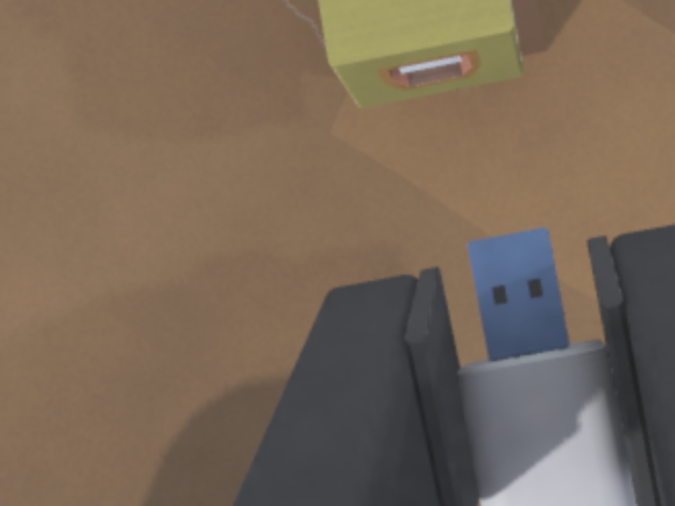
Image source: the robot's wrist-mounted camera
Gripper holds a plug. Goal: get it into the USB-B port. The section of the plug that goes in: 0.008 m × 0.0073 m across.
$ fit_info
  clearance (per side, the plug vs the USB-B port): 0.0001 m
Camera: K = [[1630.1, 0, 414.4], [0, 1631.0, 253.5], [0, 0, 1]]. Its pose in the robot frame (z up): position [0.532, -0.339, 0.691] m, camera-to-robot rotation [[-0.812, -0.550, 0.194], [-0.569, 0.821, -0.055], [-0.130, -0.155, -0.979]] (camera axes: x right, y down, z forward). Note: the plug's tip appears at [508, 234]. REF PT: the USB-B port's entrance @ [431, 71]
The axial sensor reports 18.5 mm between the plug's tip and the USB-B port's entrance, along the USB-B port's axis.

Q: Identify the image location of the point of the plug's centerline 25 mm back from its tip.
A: [555, 481]

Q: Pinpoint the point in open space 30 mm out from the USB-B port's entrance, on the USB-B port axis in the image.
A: [481, 357]

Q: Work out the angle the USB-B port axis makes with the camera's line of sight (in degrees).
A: 74°

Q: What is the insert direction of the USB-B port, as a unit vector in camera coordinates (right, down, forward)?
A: [-0.16, -0.97, 0.18]

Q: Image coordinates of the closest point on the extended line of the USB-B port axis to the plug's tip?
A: [462, 246]

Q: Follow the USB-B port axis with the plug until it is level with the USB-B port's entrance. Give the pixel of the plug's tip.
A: [476, 58]

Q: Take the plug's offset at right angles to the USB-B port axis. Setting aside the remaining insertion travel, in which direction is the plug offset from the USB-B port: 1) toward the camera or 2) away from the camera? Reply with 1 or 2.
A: 1

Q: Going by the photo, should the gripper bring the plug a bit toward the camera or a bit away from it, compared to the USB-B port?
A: A bit away from the camera, 1.7 mm.

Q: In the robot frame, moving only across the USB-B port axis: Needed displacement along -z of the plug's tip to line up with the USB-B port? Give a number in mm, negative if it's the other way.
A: 1.4

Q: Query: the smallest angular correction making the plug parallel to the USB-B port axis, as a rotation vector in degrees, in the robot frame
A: [6, 6, 0]

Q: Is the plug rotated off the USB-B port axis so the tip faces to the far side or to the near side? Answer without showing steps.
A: near side

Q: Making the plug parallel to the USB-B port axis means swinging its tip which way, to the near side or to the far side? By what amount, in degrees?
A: far side, 8°

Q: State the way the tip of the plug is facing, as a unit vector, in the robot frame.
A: [0.70, -0.70, 0.15]

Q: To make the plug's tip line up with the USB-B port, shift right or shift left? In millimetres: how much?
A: left, 4.7 mm

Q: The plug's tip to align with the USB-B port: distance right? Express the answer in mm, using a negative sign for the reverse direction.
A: -4.7
